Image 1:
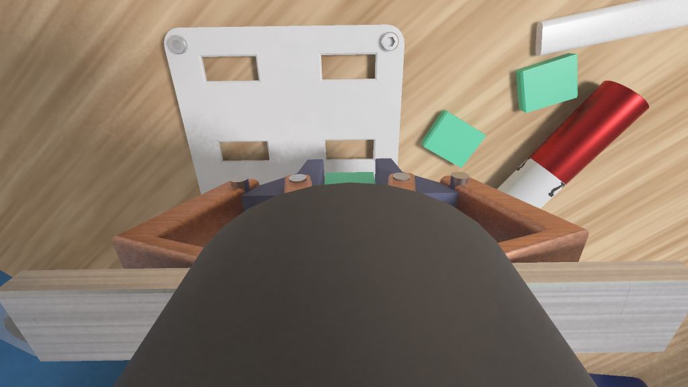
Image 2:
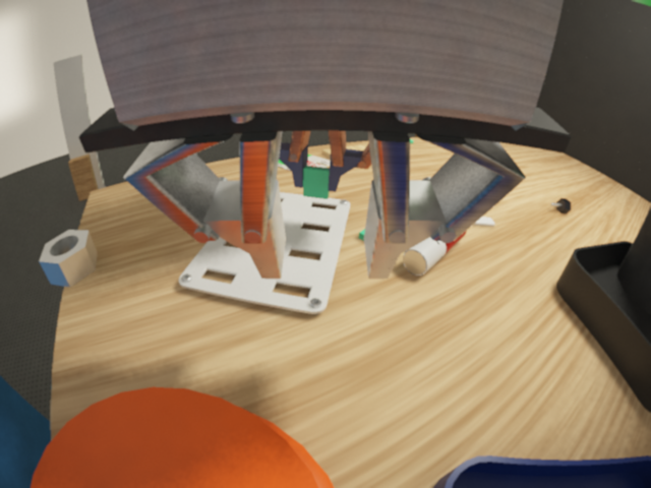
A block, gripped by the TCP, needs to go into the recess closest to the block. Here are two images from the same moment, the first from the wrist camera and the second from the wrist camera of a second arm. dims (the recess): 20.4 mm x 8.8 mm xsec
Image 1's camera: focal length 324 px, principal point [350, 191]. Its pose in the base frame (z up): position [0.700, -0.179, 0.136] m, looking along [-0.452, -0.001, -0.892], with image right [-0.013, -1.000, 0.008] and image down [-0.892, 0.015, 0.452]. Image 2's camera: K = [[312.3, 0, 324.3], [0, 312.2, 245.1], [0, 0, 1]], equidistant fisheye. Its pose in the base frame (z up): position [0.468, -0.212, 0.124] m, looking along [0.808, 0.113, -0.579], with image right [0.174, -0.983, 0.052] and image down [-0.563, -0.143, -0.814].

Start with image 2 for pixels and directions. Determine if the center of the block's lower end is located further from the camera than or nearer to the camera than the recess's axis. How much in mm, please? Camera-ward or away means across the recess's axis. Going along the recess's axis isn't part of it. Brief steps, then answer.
Image 2: leading end at [316, 196], recess at [315, 226]
Image 1: leading end at [349, 178], recess at [349, 150]
Let g be the gap along the axis, d the offset away from image 2's camera, and s the offset to the right in image 2
s ≈ -0.4 mm
In image 2 it looks 20.0 mm out along the axis: 0.85 g + 0.53 d = 20.0
In image 1 it looks 9.7 mm out along the axis: 0.34 g - 0.93 d - 0.17 s = 9.7
Solving: g = 24.4 mm, d = -1.4 mm
Answer: Nearer, 1.4 mm

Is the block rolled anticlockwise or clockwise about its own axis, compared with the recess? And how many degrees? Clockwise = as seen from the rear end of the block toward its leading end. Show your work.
Across its leading end, its midline runs from [304, 195] to [327, 198]
Matched to the recess, that would run from [304, 195] to [327, 198]
So it's rolled about 0°
Answer: 0 deg

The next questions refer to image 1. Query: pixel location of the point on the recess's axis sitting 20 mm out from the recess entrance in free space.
[349, 169]

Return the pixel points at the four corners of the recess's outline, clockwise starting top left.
[325, 141], [373, 140], [373, 159], [326, 160]

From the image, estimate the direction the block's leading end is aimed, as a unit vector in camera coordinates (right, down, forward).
[-0.01, -0.45, 0.89]

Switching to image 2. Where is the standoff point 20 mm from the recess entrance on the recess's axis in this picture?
[316, 201]

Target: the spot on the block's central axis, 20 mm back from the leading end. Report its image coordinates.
[317, 169]

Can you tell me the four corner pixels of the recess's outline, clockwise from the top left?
[302, 221], [330, 225], [328, 231], [300, 227]

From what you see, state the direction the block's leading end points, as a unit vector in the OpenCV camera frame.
[-0.05, 0.81, 0.58]

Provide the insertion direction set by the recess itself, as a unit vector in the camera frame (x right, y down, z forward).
[-0.05, 0.81, 0.58]

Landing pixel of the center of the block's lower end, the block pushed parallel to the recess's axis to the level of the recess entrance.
[314, 227]

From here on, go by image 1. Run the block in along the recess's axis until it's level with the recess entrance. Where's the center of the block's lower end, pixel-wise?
[349, 154]
